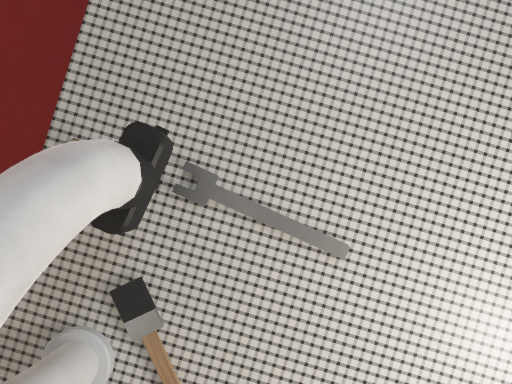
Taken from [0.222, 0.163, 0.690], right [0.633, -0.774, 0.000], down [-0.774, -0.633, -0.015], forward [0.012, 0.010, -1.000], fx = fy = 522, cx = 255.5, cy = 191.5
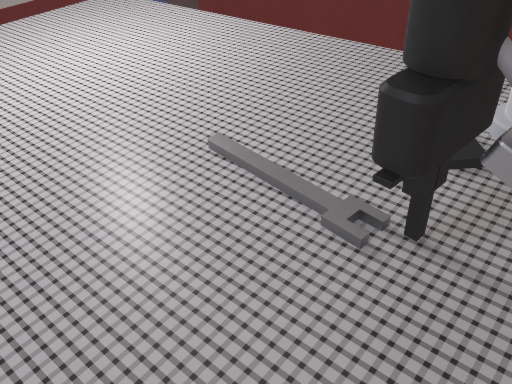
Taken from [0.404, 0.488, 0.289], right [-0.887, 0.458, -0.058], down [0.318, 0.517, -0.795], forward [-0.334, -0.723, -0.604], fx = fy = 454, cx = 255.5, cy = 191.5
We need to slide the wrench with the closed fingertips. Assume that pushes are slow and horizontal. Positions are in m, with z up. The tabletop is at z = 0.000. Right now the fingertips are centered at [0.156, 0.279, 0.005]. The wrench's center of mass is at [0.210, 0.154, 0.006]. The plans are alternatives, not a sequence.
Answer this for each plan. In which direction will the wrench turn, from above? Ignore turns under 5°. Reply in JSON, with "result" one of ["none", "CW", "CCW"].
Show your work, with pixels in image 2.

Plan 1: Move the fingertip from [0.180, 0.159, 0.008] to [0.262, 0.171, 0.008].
Center of mass: [289, 183]
Path: [316, 175] to [252, 206]
Looking along the push, its line passes 0.009 m left of the center of mass.
Pushing on the left turns it clockwise.
Answer: {"result": "CW"}

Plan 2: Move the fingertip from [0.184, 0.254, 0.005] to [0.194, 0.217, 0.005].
Center of mass: [289, 183]
Path: [370, 229] to [337, 211]
The line of the push goes through the center of mass.
That leaves almost no lever to turn it.
Answer: {"result": "none"}

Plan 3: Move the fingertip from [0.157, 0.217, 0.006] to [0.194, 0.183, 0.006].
Center of mass: [289, 183]
Path: [368, 198] to [318, 192]
Looking along the push, its line passes 0.010 m left of the center of mass.
The fingertip meets that side 87° from head-on, so it slides along it, and the force ends up near the center of mass.
Answer: {"result": "none"}

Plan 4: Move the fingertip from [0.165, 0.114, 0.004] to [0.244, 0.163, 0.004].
Center of mass: [289, 183]
Path: [305, 154] to [264, 199]
Looking along the push, its line passes 0.011 m right of the center of mass.
Pushing on the right turns it counterclockwise.
Answer: {"result": "CCW"}

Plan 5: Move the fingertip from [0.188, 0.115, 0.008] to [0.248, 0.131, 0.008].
Center of mass: [289, 183]
Path: [288, 158] to [247, 182]
Looking along the push, its line passes 0.032 m right of the center of mass.
Pushing on the right turns it counterclockwise.
Answer: {"result": "CCW"}
